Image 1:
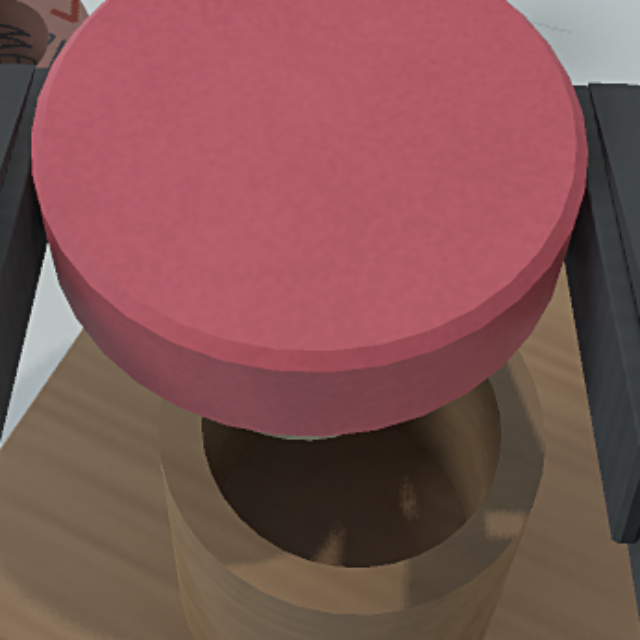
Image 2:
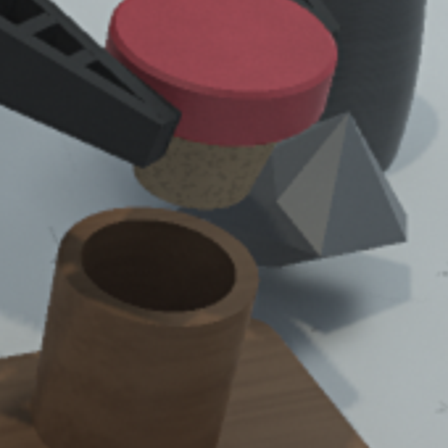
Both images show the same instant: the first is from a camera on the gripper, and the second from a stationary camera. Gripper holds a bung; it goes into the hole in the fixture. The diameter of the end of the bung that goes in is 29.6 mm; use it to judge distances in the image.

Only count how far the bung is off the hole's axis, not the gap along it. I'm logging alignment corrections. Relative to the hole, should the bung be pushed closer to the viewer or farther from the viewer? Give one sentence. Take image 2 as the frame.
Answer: It should be pushed closer to the viewer.

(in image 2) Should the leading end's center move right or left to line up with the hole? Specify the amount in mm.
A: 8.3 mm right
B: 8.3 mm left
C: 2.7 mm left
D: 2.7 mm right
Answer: C

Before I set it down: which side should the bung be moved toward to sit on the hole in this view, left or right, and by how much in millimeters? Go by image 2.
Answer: Left, 2.7 millimeters

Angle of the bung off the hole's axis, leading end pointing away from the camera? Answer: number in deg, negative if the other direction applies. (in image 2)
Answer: 0
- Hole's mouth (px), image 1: x=351, y=419
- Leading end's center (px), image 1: x=302, y=326
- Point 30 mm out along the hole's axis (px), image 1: x=366, y=258
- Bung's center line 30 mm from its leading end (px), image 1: x=309, y=119
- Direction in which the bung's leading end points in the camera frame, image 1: [0.00, 0.63, 0.77]
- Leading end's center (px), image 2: x=192, y=175
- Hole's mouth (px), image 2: x=158, y=264
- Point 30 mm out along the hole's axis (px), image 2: x=186, y=132
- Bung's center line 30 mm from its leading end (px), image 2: x=223, y=35
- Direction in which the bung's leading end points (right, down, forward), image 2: [-0.06, 0.72, 0.69]
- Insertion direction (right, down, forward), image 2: [-0.06, 0.72, 0.69]
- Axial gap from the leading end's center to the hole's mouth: 18.4 mm
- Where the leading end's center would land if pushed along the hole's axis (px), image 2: x=174, y=254
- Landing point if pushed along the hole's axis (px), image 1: x=299, y=418
